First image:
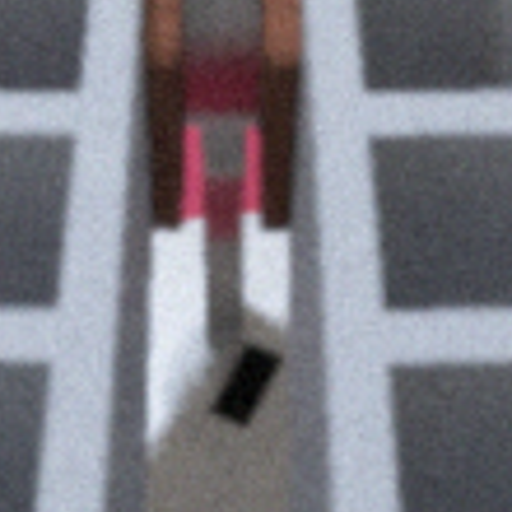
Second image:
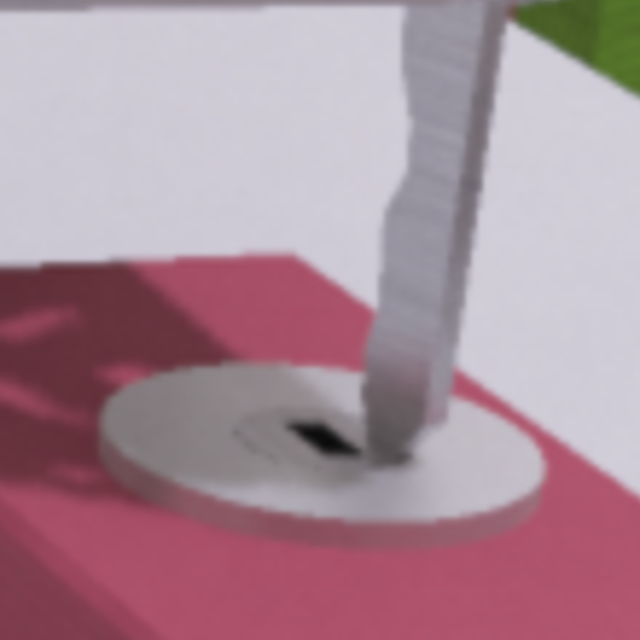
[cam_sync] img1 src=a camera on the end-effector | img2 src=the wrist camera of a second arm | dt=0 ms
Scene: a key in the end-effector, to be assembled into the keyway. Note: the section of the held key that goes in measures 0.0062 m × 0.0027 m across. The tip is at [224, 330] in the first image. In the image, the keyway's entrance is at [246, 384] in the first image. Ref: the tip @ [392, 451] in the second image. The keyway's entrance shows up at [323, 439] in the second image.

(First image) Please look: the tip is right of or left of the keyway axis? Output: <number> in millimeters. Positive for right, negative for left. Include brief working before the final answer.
Tip at [224, 330], keyway at [246, 384]
Gap along the axis ≈ 0.2 mm
Pushed straight in, it lands at [224, 331]
Its miss has a component of 23.9 px left
Scale that way ≈ 13.97 px/mm
Offset = 23.9 / 13.97 = 1.7 mm
So: -1.7
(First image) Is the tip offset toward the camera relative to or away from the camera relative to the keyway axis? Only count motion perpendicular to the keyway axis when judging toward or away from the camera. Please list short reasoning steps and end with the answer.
The first image: tip at [224, 330], keyway at [246, 384]
The second image: tip at [392, 451], keyway at [323, 439]
Let g be the gap along the axis, d the offset away from the first image's camera, and s the offset to the right in the first image
s ≈ -1.7 mm
In the first image it looks 3.9 mm out along the axis: 0.47 g + 0.88 d + 0.01 s = 3.9
In the second image it looks -0.2 mm out along the axis: 0.94 g - 0.19 d - 0.27 s = -0.2
Solving: g = 0.2 mm, d = 4.4 mm
So: away
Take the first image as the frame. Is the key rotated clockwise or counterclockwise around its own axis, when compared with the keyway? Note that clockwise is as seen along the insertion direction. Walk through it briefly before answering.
Across its tip, its midline runs from [205, 330] to [242, 330]
Matched to the keyway, that would run from [207, 323] to [240, 337]
So it's rolled about 25° counterclockwise
So: counterclockwise
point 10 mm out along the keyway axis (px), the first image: [249, 314]
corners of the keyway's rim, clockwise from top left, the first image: [247, 340], [286, 356], [246, 430], [206, 413]
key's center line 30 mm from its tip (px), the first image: [223, 60]
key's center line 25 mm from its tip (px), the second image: [444, 88]
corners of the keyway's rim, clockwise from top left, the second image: [280, 423], [321, 421], [367, 455], [326, 458]
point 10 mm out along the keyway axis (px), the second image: [340, 296]
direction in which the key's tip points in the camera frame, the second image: [-0.16, 0.89, 0.42]
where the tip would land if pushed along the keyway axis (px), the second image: [391, 453]
